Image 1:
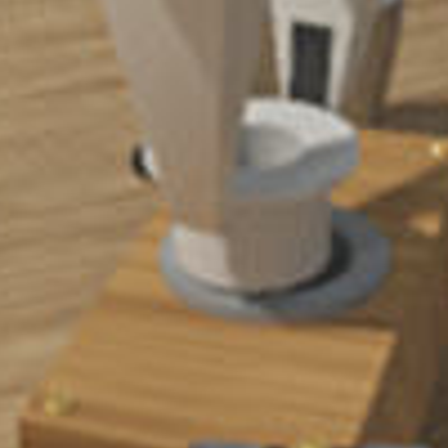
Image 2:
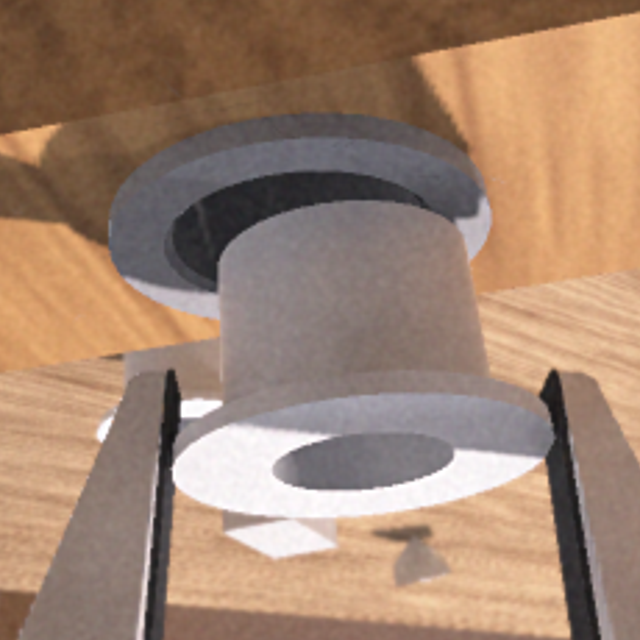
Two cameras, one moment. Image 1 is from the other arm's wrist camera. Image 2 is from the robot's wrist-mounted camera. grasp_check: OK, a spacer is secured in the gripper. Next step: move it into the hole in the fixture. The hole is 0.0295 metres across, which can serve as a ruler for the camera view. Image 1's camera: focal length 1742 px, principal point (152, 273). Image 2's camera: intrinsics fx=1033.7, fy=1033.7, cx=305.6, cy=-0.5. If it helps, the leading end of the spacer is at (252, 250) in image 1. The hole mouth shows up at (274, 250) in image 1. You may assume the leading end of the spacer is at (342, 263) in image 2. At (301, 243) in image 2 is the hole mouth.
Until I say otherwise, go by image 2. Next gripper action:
Shift the spacer 4.5 mm to the left and 2.5 mm nearer to the camera. Then push it straight in.
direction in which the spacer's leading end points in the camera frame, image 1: [0.03, 0.86, 0.51]
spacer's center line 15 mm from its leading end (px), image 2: (356, 393)
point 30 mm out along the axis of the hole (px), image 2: (323, 526)
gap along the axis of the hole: 1.7 mm
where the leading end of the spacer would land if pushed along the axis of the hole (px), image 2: (341, 249)
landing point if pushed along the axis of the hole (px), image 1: (252, 258)
